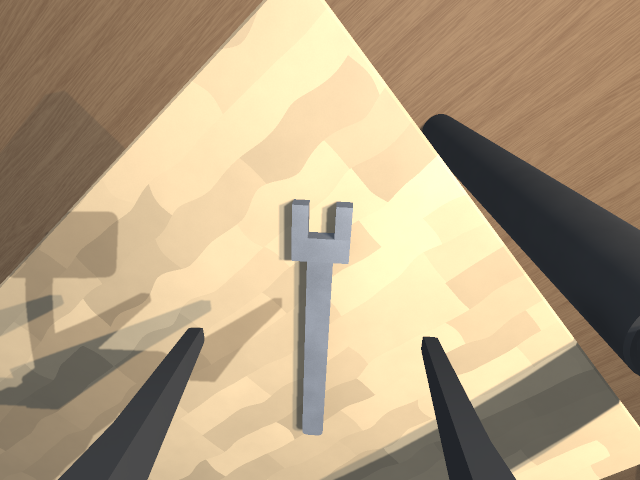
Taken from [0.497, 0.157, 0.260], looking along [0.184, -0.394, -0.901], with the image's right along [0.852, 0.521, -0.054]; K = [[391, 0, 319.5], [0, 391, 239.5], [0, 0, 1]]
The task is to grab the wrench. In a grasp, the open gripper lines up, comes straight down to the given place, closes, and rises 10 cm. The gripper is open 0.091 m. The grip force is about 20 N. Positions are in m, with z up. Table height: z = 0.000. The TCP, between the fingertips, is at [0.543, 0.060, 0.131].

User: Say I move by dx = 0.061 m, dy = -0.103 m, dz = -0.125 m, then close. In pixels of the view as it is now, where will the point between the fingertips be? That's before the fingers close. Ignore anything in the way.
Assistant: [321, 353]

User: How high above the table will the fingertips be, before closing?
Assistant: 0.006 m

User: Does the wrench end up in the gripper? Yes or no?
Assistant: Yes

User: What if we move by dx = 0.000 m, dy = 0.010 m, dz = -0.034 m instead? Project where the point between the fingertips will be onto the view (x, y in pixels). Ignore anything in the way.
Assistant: [326, 278]
